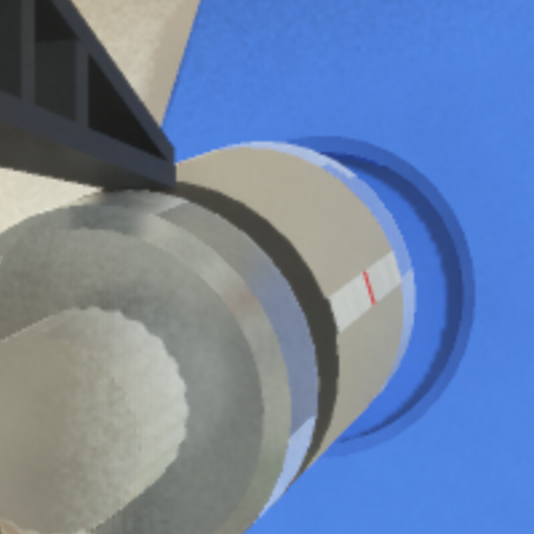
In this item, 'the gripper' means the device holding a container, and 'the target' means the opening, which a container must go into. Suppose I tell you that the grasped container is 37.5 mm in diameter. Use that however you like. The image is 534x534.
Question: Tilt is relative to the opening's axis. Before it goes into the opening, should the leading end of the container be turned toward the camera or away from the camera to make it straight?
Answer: toward
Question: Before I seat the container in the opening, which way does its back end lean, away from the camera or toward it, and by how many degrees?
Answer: Toward the camera, by 3 degrees.
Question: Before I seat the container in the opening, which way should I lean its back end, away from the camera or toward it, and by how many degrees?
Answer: Away from the camera, by 3 degrees.
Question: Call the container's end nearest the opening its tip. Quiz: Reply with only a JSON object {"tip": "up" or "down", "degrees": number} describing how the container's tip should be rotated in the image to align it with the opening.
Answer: {"tip": "down", "degrees": 14}
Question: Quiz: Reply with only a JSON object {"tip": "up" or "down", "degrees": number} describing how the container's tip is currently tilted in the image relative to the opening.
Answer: {"tip": "up", "degrees": 14}
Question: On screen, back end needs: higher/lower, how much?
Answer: Higher, 14°
